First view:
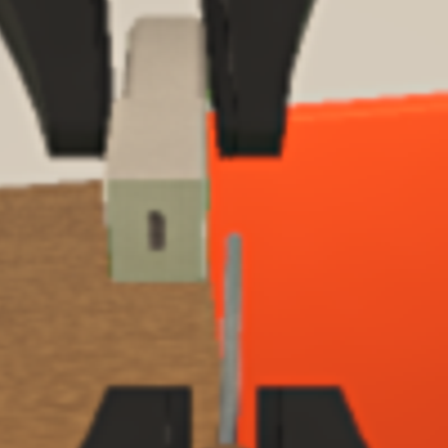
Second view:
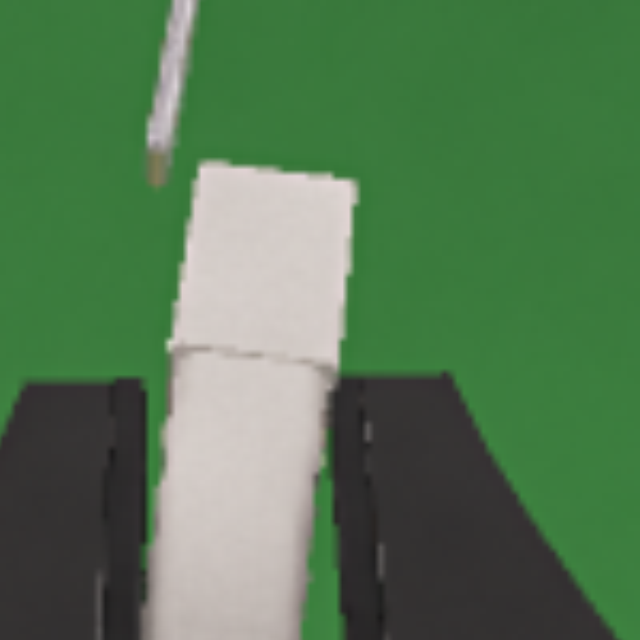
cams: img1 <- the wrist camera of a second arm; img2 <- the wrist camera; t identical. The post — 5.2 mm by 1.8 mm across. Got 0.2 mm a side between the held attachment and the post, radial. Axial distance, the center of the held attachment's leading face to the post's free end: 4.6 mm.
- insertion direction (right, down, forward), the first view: [-0.02, 0.65, -0.76]
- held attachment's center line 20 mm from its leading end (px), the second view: (242, 456)
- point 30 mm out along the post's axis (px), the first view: (238, 117)
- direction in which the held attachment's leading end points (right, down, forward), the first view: [-0.02, 0.68, -0.73]
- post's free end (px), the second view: (156, 168)
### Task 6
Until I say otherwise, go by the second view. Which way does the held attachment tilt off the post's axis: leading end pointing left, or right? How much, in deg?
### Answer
0.3° left
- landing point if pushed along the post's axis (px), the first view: (153, 254)
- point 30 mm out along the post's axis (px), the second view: (96, 507)
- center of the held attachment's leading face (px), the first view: (155, 231)
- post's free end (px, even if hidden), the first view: (234, 250)
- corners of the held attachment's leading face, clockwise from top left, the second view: (199, 158), (356, 177), (335, 308), (188, 290)
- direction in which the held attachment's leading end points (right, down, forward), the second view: [0.11, -0.79, 0.61]
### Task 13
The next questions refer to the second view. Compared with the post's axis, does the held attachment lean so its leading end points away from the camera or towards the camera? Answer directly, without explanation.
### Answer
away
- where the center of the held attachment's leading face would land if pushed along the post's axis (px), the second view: (276, 188)
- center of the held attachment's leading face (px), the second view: (269, 235)
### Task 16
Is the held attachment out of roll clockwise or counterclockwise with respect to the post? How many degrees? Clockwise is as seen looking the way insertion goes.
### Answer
1.1° clockwise
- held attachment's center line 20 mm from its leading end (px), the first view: (163, 137)
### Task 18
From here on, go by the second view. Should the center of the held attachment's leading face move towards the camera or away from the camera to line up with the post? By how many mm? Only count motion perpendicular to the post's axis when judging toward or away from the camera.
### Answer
0 mm
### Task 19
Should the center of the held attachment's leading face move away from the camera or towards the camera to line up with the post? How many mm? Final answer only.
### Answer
0 mm
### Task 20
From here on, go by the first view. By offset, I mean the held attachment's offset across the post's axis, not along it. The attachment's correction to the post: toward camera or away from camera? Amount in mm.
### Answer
Toward camera, 1 mm.
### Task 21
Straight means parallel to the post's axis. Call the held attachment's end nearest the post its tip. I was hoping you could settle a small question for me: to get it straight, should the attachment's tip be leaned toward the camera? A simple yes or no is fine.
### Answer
Yes
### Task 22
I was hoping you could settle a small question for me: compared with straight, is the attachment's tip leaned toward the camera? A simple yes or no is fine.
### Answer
No
